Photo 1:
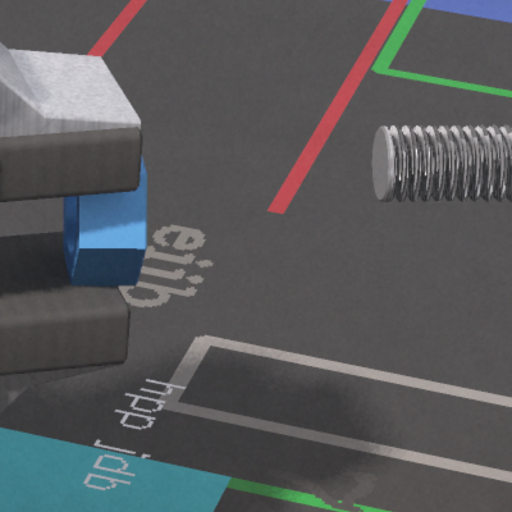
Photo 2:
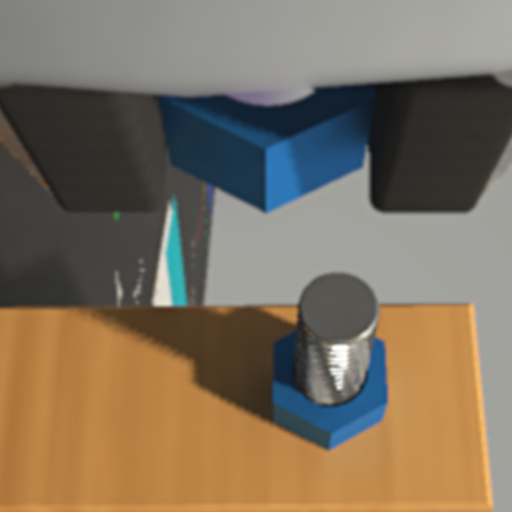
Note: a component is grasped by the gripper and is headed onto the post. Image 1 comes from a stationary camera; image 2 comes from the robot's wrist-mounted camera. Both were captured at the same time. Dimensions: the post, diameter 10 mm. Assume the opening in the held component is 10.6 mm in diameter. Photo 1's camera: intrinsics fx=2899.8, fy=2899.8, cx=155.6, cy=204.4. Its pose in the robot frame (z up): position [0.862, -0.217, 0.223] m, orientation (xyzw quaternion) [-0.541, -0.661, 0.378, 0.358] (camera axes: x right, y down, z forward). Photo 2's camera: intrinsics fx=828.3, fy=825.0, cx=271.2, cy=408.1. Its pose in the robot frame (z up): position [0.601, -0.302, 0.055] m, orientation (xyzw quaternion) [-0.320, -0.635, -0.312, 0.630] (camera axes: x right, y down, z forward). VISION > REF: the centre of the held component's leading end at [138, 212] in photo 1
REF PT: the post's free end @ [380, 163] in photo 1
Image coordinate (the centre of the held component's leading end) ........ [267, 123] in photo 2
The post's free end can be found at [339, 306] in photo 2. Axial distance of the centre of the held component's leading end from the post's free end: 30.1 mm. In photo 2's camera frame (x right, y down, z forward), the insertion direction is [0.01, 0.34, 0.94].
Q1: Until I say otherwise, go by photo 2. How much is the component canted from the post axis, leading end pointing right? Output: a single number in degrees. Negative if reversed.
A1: -1
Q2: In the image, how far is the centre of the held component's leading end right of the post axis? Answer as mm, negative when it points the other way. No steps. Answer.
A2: -8.0
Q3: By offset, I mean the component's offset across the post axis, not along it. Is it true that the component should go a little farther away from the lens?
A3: No
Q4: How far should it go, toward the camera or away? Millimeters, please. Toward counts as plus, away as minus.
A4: +1.7 mm
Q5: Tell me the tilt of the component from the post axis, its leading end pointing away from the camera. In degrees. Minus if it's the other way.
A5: 0
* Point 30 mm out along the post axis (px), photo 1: [144, 164]
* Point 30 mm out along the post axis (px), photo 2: [361, 143]
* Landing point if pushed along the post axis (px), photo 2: [272, 290]
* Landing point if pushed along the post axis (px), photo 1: [370, 211]
